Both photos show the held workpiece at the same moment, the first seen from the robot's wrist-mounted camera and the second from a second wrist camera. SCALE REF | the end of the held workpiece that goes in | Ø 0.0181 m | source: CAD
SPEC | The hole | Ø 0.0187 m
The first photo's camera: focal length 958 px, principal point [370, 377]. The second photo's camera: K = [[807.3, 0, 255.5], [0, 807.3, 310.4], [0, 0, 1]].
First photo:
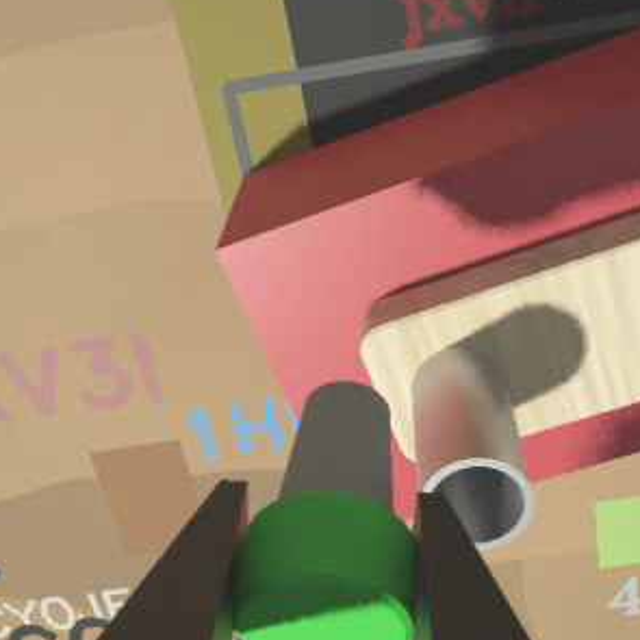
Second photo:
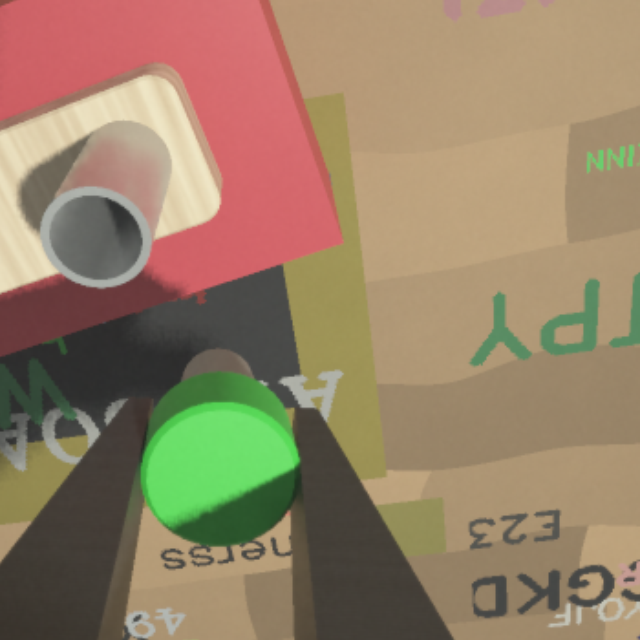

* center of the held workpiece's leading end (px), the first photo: [347, 412]

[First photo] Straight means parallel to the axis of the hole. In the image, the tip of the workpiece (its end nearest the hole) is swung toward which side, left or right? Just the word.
right

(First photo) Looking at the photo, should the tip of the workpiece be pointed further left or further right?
It should be pointed further left.
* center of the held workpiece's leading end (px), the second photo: [217, 382]

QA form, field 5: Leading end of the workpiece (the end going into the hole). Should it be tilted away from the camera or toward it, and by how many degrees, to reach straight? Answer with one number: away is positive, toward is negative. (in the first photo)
14°

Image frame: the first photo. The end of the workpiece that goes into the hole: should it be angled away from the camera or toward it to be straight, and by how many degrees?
Away from the camera, 14°
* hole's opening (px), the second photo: [96, 238]
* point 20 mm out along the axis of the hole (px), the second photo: [76, 285]

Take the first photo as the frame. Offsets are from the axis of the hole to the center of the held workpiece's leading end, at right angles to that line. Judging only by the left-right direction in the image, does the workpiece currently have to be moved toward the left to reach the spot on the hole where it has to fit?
No
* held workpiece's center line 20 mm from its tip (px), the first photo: [336, 504]
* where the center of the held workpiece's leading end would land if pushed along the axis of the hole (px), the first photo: [348, 381]

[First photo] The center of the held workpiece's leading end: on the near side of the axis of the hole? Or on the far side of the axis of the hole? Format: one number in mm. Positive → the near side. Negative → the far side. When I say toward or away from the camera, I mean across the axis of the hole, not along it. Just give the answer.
29.6

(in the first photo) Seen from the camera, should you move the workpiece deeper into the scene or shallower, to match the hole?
Deeper
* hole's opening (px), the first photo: [476, 506]
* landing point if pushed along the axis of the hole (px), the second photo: [219, 354]
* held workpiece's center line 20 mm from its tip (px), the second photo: [219, 421]

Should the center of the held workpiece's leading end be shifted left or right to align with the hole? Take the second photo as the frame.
left

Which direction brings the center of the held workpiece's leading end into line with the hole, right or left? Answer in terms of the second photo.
left
